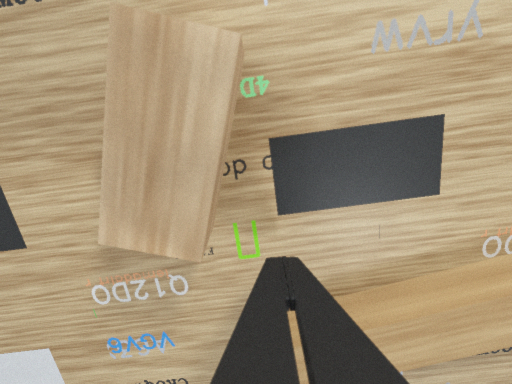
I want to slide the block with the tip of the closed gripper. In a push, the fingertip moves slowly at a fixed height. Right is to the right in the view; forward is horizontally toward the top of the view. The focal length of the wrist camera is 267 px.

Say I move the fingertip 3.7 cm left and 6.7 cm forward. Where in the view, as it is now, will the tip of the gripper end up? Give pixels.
[178, 89]

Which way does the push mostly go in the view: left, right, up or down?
up

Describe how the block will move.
It slides, and turns counterclockwise by about 15° (seen from above).

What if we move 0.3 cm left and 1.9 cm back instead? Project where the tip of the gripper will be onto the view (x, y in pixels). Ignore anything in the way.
[272, 298]

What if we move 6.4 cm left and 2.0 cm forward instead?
[121, 217]

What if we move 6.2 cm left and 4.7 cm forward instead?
[114, 147]
